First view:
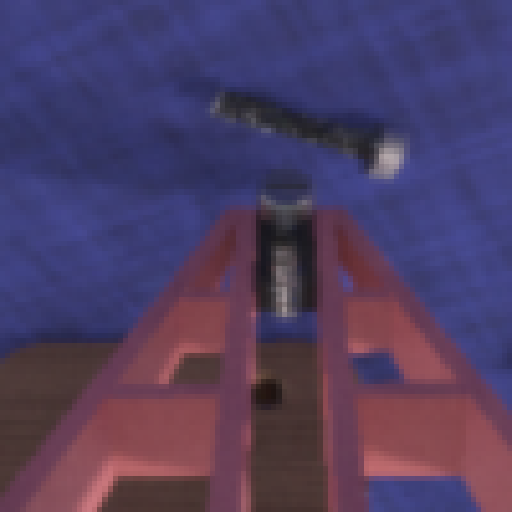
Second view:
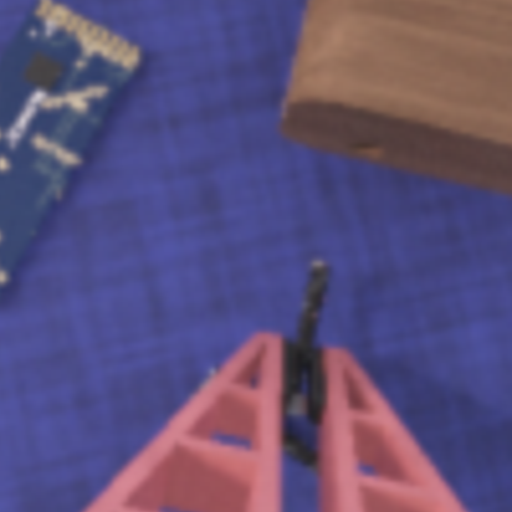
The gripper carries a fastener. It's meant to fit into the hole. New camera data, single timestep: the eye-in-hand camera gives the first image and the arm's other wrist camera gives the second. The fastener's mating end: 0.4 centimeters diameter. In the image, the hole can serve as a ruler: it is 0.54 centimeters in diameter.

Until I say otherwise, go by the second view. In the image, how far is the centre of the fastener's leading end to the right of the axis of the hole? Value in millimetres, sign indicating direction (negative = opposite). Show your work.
Tip at (322, 263), hole at (365, 149)
Gap along the axis ≈ 21.4 mm
Pushed straight in, it lands at (347, 145)
Its miss has a component of 17.9 px left
Scale that way ≈ 5.71 px/mm
Offset = 17.9 / 5.71 = 3.1 mm
Answer: -3.1
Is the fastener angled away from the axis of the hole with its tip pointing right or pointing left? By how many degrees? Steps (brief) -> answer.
Tip at (322, 263)
20 mm back along its center line: (296, 378)
If it were straight, that would be at (297, 378)
The difference has a component of 1.1 px left
At about 5.91 px/mm, that's 1.1 / 5.91 = 0.2 mm
Its back end leans asin(0.2 / 20) = 1° that way, so its tip points right
Answer: Right, 1°
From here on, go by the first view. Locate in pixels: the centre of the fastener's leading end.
(285, 308)
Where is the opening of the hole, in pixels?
(266, 390)
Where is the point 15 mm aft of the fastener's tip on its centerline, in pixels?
(285, 241)
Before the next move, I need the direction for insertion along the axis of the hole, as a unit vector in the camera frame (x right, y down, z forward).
[0.03, 0.67, 0.74]
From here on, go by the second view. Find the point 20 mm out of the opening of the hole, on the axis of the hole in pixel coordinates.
(341, 259)
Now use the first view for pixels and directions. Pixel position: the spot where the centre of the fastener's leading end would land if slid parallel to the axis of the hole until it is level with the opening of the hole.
(286, 389)
